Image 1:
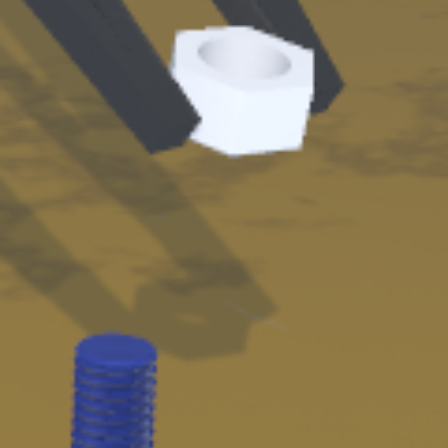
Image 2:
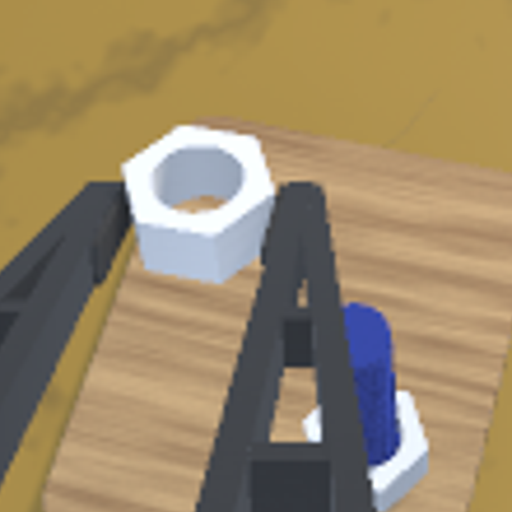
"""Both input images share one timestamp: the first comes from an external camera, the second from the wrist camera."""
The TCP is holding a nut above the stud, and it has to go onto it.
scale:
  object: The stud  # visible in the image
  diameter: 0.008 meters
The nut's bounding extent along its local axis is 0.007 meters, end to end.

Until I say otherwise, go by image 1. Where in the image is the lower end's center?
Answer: (231, 122)
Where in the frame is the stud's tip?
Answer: (115, 347)
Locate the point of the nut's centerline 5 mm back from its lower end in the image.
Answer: (240, 75)
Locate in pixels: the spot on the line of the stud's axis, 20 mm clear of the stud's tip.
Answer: (123, 147)
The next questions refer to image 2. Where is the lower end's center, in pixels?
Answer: (204, 229)
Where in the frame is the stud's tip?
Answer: (353, 334)
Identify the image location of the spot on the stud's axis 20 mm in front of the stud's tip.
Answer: (342, 234)
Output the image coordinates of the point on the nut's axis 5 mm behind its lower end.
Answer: (199, 192)
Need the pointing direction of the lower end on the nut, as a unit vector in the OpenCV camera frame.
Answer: [-0.01, 0.77, 0.64]
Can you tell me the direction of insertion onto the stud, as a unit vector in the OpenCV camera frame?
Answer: [0.00, 0.62, 0.78]
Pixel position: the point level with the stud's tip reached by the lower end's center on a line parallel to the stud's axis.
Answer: (228, 329)
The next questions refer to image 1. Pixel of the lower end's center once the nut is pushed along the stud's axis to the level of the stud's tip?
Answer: (220, 320)
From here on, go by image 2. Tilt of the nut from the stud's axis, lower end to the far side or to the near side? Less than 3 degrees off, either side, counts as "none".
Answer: near side
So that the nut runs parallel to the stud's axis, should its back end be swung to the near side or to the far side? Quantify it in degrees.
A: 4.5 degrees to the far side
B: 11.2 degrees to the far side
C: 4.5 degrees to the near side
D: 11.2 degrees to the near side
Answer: D
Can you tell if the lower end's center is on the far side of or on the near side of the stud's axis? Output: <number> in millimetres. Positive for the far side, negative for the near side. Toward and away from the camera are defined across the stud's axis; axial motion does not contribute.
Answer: 3.1
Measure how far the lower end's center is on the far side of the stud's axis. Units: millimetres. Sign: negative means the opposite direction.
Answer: 3.1
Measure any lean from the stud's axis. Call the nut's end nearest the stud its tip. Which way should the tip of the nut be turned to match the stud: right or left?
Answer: Right
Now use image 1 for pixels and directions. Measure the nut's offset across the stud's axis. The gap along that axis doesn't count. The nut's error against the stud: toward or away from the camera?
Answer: Away
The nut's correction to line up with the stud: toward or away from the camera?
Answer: Toward
